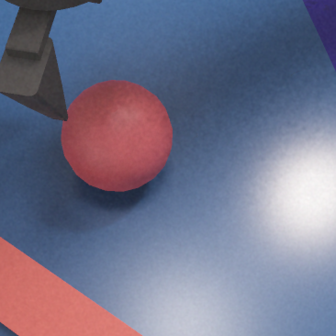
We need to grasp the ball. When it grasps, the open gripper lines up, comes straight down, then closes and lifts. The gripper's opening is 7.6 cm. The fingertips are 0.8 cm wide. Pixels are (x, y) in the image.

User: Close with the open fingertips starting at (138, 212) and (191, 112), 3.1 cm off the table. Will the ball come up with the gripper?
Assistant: No.
